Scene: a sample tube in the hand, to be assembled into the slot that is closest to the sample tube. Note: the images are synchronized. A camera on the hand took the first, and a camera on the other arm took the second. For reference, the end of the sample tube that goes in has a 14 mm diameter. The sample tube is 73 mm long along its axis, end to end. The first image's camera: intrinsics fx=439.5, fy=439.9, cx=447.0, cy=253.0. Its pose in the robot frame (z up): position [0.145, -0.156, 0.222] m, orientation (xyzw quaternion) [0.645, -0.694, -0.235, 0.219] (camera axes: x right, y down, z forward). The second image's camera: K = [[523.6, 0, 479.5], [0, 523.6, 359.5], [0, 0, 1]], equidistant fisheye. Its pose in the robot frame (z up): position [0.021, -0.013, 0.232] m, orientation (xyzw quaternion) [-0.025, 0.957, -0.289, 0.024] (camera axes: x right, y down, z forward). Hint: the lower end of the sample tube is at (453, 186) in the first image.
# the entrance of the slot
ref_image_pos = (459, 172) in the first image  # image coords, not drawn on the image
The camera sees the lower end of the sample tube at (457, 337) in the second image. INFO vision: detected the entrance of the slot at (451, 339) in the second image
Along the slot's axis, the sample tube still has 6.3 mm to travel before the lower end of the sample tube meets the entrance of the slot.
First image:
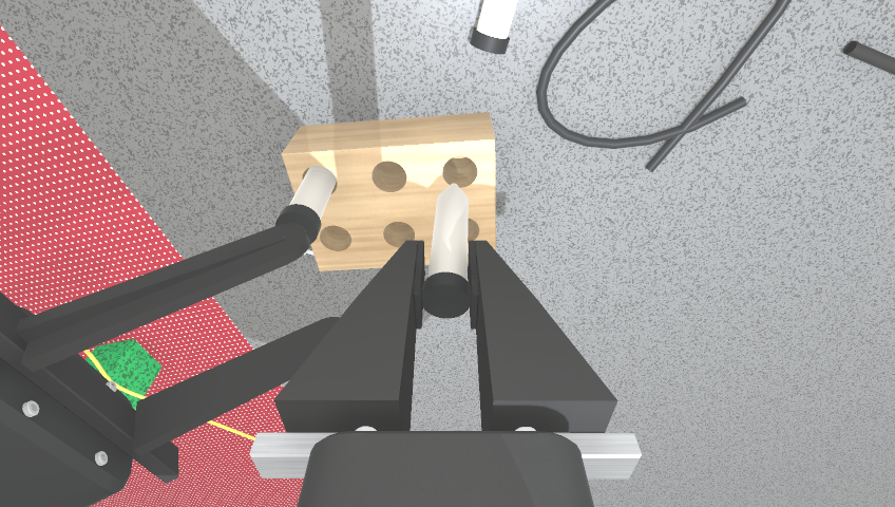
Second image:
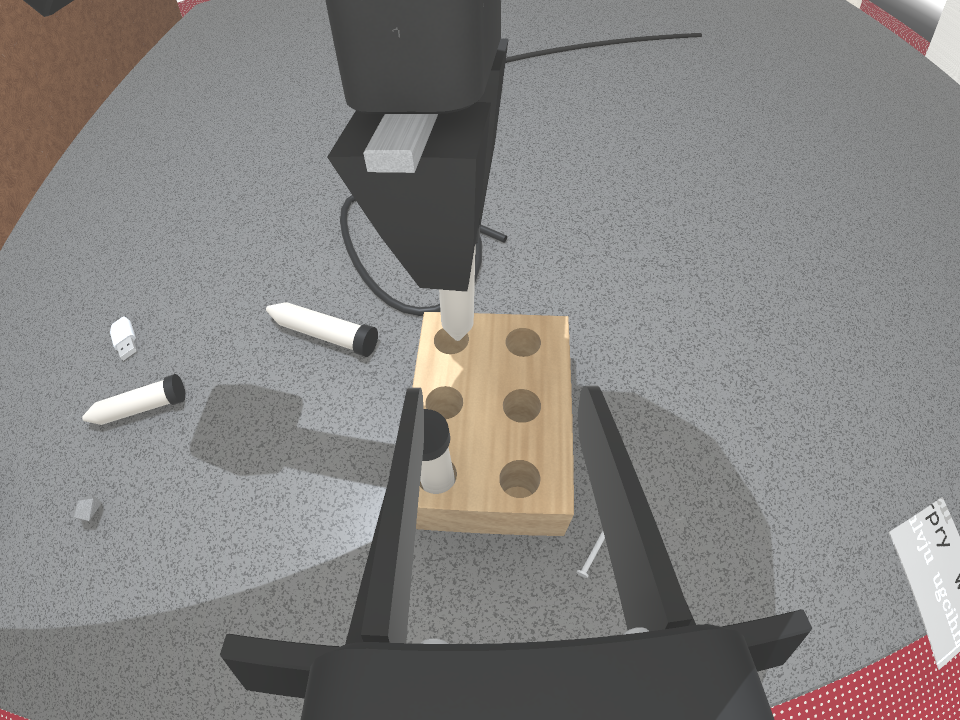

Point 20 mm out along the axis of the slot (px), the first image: (461, 193)
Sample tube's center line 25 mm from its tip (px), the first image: (451, 218)
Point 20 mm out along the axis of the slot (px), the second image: (447, 312)
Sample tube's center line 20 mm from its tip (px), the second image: (457, 311)
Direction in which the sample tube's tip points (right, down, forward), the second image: [-0.02, 0.51, 0.86]
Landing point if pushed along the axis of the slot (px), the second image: (458, 345)
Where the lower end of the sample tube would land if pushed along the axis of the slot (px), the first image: (453, 179)
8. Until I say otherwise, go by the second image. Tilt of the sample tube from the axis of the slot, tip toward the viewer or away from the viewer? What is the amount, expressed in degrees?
4 degrees away
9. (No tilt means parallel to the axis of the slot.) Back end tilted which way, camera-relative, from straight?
Toward the camera.
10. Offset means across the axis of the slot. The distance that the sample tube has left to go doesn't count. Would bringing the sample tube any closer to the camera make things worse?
Yes
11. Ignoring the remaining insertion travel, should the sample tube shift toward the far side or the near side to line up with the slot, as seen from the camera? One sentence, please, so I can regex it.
It should shift toward the far side.
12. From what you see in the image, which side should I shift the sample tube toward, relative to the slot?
The left
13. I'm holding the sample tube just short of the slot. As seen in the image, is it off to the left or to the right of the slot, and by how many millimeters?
To the right, 3.1 mm
